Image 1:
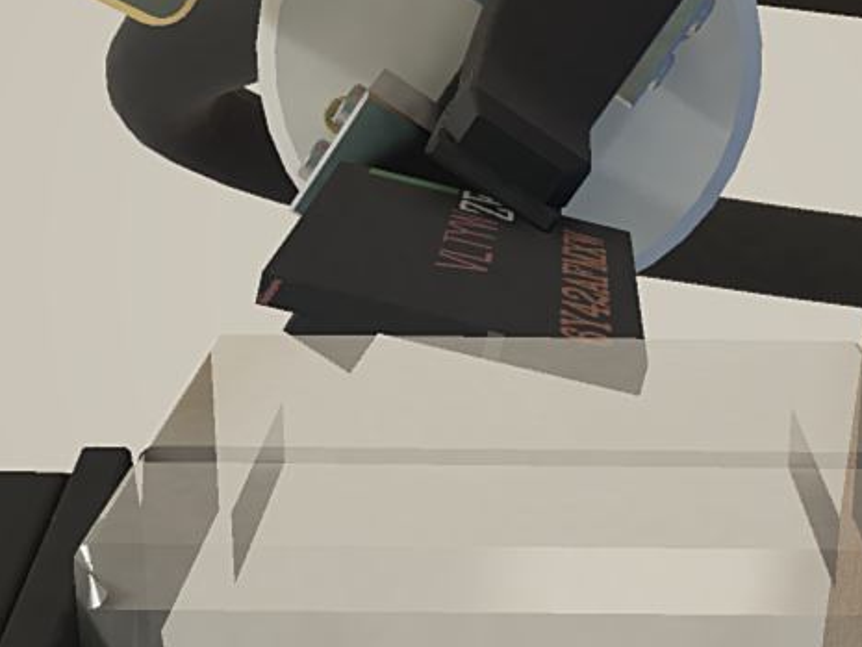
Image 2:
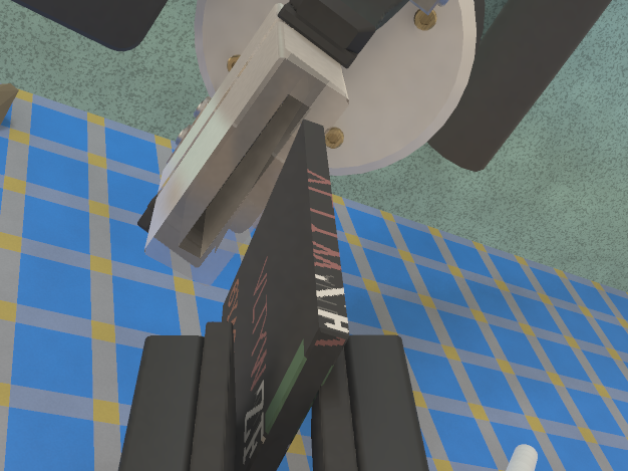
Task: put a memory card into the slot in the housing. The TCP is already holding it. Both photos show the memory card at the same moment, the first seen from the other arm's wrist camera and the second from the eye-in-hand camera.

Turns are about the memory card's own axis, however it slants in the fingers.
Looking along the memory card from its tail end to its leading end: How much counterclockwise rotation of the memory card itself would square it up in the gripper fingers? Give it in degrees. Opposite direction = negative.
21
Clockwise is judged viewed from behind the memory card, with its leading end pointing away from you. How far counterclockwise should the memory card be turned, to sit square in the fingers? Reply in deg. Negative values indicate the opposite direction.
21
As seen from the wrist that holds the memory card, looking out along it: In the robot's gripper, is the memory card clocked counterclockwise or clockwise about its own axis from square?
Clockwise
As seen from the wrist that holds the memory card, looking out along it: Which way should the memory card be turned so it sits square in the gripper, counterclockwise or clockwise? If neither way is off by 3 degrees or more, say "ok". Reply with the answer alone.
Counterclockwise
